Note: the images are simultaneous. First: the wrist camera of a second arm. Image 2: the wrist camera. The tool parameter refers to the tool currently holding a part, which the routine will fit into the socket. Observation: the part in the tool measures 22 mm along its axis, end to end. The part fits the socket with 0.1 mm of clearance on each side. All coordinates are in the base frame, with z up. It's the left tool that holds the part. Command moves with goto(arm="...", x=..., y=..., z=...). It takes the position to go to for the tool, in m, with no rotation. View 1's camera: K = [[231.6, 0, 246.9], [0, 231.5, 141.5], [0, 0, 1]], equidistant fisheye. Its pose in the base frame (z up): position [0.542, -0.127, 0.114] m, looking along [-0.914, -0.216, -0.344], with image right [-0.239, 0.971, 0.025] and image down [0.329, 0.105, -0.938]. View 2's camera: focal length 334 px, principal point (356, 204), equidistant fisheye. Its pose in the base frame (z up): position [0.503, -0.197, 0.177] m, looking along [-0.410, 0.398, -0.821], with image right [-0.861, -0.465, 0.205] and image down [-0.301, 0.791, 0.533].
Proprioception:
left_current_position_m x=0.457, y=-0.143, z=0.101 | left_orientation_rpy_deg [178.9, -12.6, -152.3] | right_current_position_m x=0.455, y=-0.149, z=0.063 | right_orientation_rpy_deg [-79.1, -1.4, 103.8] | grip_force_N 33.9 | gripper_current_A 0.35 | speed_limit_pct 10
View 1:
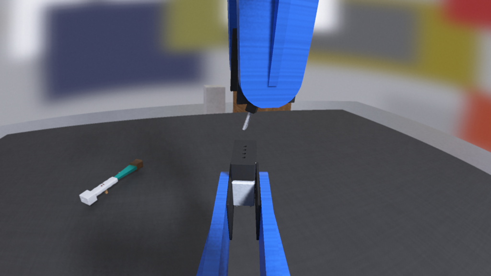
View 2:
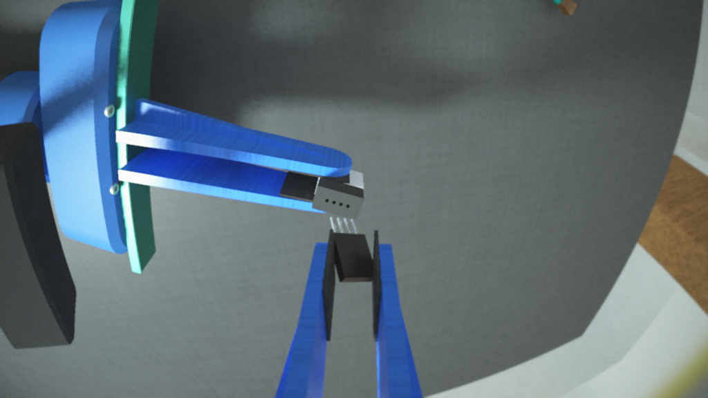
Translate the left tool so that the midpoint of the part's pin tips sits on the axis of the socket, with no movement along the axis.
goto(arm="left", x=0.459, y=-0.143, z=0.101)
